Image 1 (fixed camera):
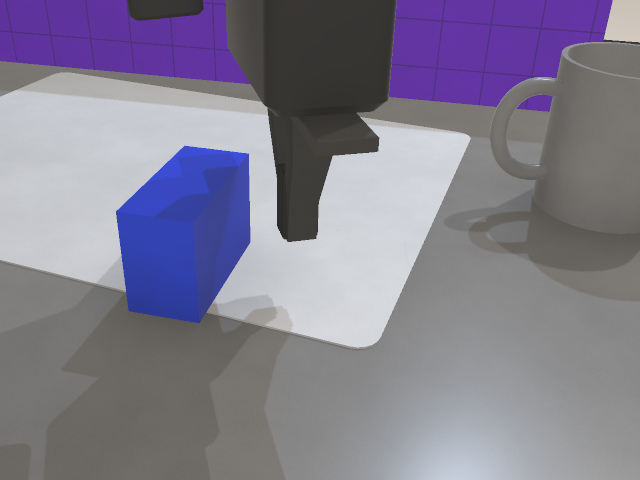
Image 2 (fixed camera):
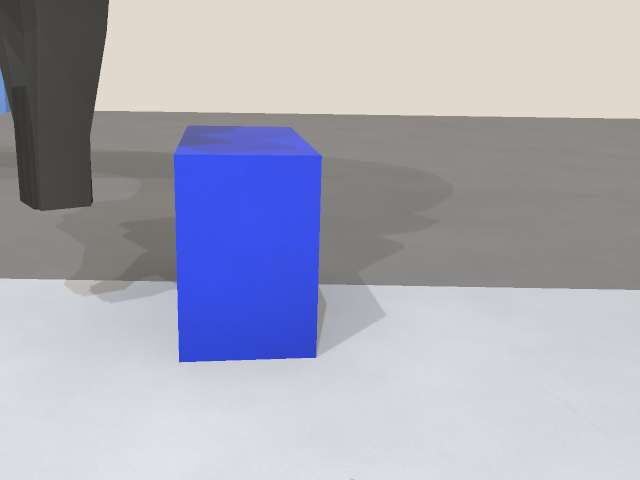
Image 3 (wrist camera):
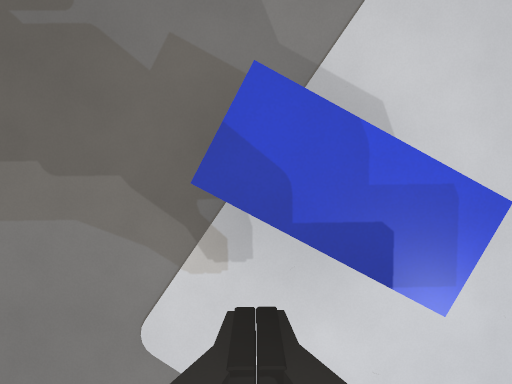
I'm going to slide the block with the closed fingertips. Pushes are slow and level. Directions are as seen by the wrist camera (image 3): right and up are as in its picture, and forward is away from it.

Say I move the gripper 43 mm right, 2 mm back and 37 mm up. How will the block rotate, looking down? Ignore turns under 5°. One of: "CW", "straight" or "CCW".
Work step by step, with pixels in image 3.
The push goes from (256, 330) to (390, 220).
In image 3, it goes mostly right.
The center of mass is at (328, 186). Projected to the push's height, it's at (334, 188).
The push's line passes below the center of mass.
Pushing right, below the center of mass, turns it counterclockwise.
Answer: CCW

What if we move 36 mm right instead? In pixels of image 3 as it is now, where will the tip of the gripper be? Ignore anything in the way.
(364, 330)

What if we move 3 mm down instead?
(256, 339)
